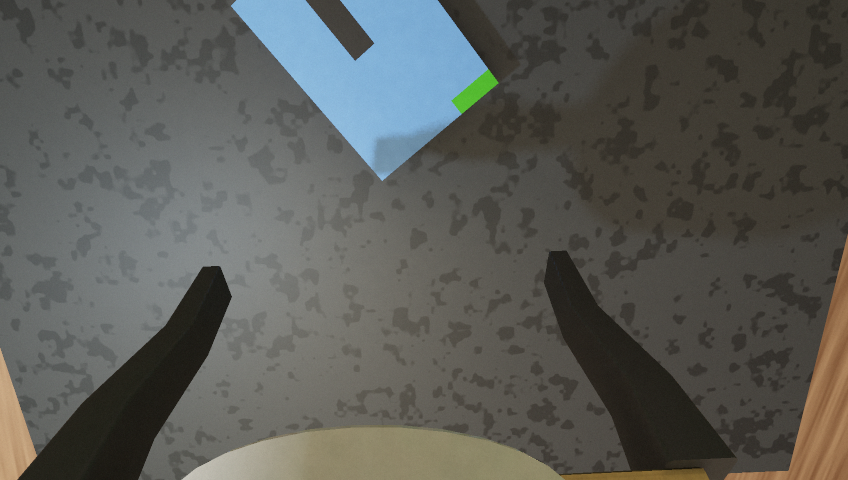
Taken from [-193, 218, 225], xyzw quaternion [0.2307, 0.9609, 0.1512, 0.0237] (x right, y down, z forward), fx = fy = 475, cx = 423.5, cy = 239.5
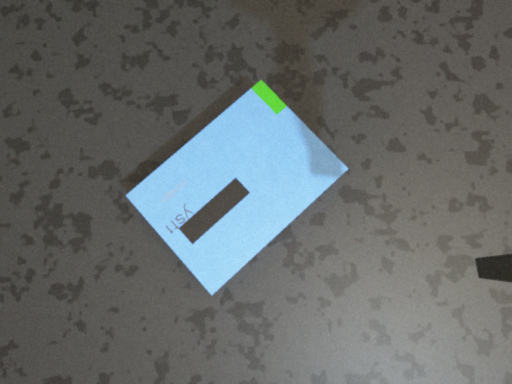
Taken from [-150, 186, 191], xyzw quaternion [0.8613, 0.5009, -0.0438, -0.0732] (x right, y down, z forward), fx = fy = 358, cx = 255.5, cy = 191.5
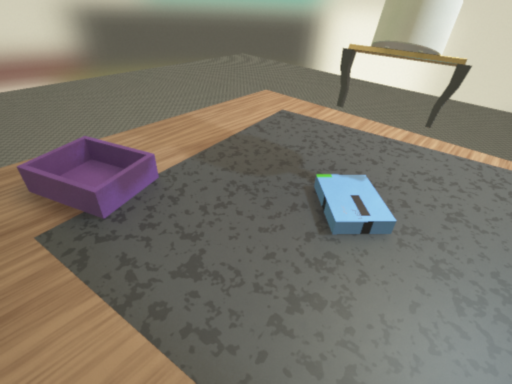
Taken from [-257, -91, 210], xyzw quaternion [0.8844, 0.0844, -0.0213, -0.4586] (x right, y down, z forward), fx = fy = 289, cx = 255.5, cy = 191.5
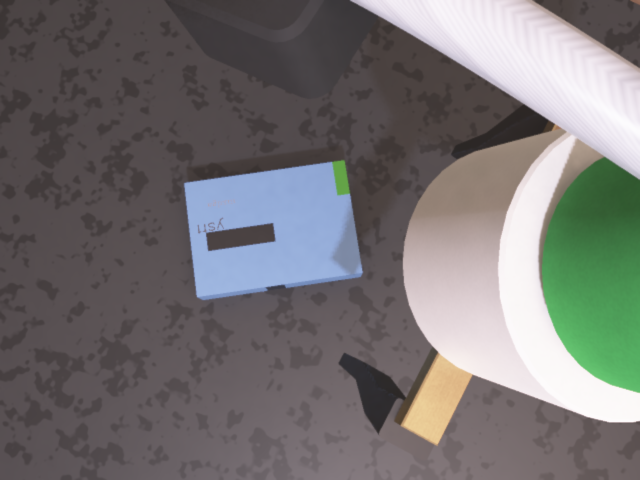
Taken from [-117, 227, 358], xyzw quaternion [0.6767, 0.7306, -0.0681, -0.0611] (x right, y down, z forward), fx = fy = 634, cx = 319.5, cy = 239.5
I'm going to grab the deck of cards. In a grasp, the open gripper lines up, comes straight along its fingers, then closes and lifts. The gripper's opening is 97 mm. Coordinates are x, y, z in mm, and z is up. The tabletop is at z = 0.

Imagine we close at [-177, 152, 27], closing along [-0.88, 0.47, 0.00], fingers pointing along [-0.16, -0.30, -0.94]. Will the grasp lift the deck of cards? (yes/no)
no
